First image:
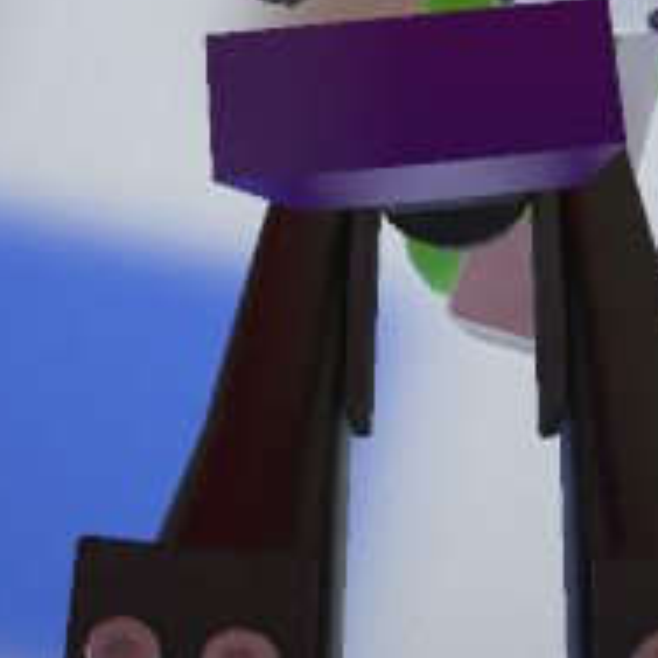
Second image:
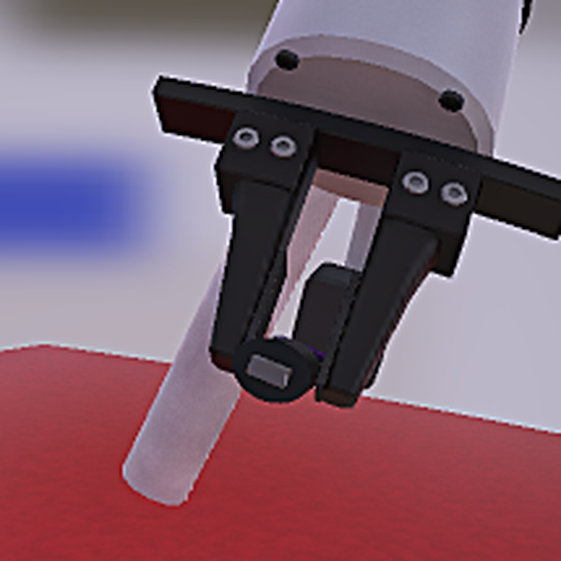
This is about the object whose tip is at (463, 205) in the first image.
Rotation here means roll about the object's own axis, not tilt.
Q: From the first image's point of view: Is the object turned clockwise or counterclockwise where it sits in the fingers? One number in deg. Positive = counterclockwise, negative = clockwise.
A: 6
